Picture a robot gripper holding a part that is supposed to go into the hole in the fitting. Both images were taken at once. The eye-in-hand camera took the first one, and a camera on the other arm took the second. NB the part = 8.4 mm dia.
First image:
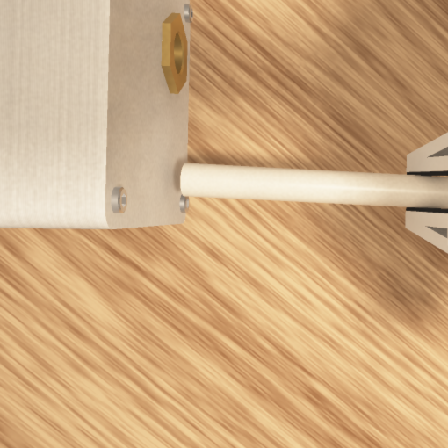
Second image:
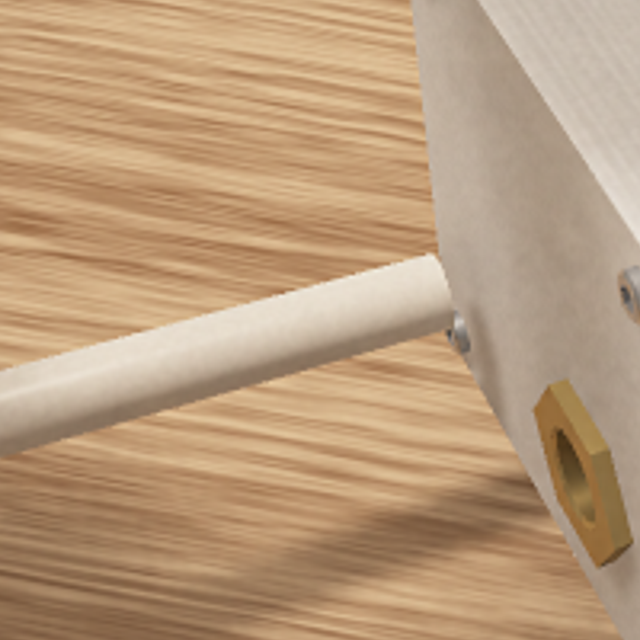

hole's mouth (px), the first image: [179, 53]
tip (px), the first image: [185, 179]
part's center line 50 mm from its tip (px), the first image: [383, 189]
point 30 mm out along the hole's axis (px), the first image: [301, 59]
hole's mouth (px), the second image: [572, 478]
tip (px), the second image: [440, 291]
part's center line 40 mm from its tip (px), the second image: [54, 399]
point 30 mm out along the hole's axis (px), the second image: [276, 591]
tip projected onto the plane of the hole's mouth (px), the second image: [456, 286]
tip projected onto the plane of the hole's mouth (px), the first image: [178, 179]
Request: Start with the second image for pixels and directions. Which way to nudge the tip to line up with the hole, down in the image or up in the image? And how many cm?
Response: down, 2.28 cm
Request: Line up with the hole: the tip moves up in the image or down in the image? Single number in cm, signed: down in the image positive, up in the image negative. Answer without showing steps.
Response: 2.28
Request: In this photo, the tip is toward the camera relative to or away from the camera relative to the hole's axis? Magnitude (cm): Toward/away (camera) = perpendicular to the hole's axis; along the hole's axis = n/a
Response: away, 2.17 cm
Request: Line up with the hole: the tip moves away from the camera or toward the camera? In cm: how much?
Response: toward, 2.17 cm
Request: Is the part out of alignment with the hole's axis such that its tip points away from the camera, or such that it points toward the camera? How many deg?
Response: away, 0.8°
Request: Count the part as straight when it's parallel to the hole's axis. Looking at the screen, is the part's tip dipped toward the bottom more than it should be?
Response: Yes
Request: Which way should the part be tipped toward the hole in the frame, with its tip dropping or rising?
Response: rising
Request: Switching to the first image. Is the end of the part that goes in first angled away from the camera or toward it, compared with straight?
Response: away
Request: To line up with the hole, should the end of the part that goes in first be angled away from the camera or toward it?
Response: toward
